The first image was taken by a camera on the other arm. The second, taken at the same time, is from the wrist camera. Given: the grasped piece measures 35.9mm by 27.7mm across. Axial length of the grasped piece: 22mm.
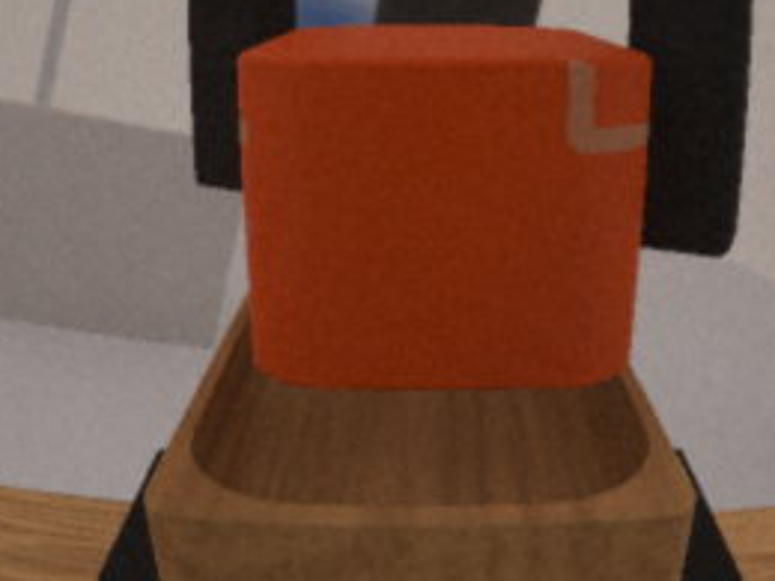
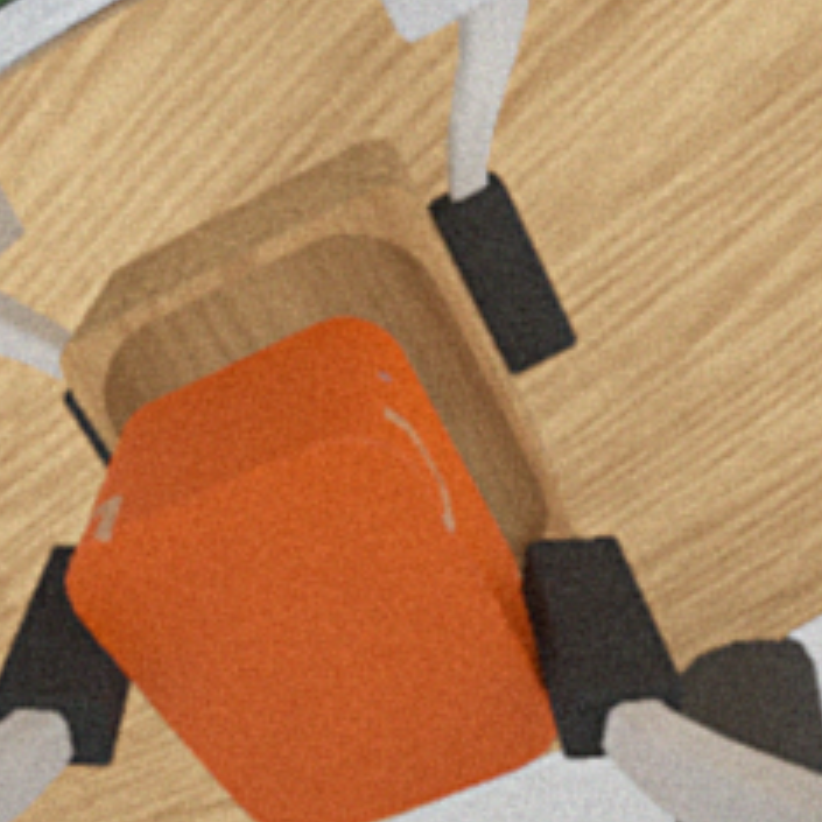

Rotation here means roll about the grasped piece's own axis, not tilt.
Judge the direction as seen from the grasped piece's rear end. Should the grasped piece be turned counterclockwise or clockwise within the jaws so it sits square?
Clockwise
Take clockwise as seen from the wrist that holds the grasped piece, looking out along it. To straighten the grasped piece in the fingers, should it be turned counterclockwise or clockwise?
Clockwise
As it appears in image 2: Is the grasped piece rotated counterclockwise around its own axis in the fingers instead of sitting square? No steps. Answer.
Yes
